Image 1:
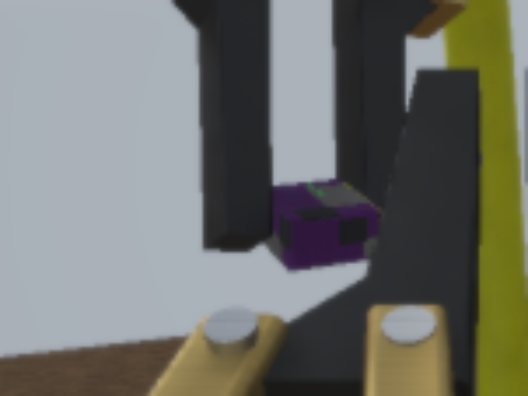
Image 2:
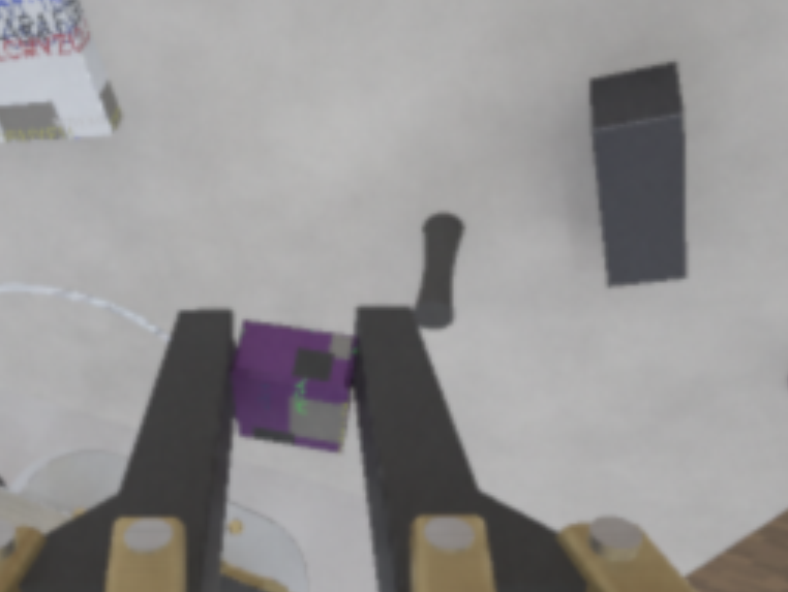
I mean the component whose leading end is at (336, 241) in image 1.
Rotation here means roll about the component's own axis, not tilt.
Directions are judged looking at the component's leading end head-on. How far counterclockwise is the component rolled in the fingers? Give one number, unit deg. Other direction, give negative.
+11
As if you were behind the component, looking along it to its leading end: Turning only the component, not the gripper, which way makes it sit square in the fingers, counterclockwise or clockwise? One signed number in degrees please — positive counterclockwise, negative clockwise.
+11
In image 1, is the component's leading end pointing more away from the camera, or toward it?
Toward
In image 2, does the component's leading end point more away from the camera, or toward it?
Away
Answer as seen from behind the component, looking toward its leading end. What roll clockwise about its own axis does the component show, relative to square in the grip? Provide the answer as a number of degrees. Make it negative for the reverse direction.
+11
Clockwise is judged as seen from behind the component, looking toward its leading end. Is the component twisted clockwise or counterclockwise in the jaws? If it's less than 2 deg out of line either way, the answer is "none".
Clockwise
